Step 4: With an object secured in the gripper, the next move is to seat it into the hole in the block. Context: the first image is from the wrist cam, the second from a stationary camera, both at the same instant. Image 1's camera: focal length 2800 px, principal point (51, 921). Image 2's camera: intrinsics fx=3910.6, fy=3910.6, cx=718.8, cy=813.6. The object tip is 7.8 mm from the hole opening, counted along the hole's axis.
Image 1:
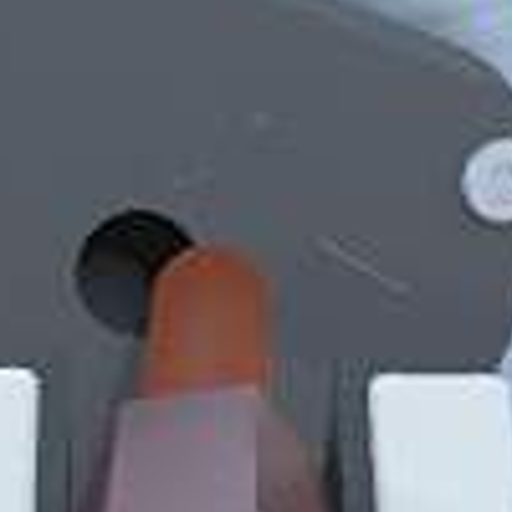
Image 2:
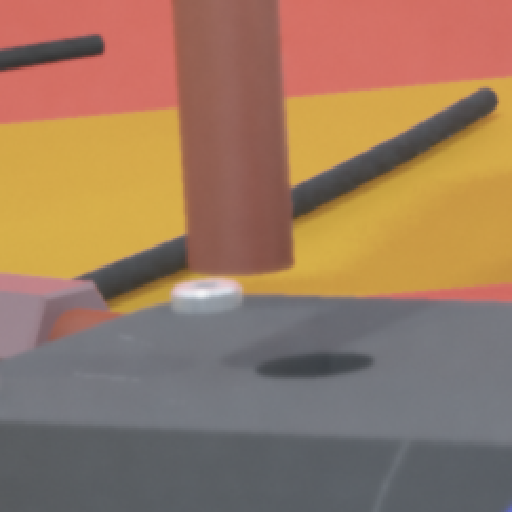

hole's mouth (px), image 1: (138, 274)
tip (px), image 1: (209, 302)
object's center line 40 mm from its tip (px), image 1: (204, 453)
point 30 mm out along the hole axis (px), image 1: (142, 372)
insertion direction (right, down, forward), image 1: [0.02, -0.42, 0.91]
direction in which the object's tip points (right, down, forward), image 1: [0.06, -0.42, 0.91]
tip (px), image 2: (241, 266)
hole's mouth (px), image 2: (314, 365)
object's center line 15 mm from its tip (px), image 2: (229, 67)
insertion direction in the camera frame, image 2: [0.06, 0.95, 0.32]
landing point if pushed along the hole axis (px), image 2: (251, 367)
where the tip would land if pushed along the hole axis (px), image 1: (206, 278)
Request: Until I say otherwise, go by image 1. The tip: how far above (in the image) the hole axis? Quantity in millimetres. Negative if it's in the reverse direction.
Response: -0.3
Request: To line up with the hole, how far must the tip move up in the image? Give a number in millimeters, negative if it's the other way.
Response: 0.3
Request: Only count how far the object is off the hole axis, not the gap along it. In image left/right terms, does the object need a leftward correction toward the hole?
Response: Yes
